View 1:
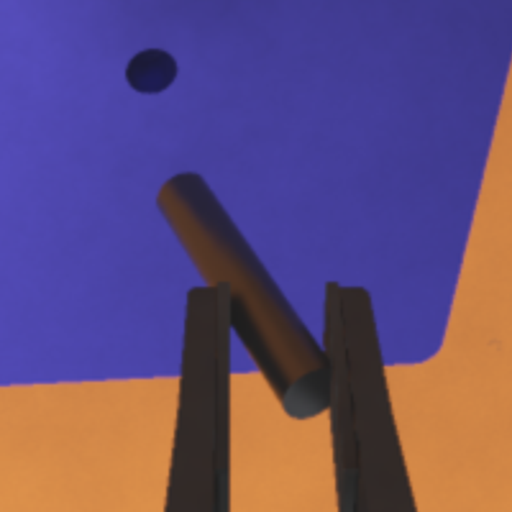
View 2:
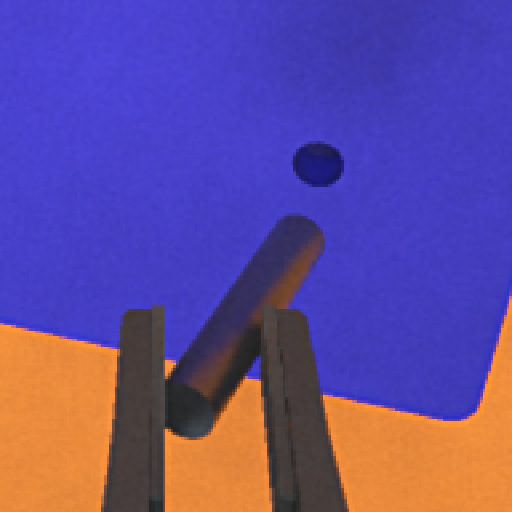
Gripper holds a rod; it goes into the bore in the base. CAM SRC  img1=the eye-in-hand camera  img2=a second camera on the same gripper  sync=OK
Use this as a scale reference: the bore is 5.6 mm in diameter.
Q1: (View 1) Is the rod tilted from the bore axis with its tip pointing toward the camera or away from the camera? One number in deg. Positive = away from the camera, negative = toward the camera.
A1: -4

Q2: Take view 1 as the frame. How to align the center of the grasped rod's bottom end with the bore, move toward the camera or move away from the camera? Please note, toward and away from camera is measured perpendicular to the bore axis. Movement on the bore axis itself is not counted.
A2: Toward

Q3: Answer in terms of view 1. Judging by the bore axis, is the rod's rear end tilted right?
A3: Yes

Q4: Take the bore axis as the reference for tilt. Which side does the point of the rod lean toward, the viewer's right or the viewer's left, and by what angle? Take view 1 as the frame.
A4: The viewer's left, 11°
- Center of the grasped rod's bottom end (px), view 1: (182, 195)
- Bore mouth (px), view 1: (151, 71)
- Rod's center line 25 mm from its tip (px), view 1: (294, 365)
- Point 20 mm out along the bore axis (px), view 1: (183, 177)
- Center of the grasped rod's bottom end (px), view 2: (298, 239)
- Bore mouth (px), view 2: (318, 164)
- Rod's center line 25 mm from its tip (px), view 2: (200, 386)
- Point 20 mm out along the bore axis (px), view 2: (295, 267)
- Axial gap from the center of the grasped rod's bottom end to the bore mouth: 1.9 cm
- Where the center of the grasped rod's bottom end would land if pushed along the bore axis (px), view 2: (320, 143)
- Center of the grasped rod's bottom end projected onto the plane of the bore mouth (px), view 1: (151, 93)
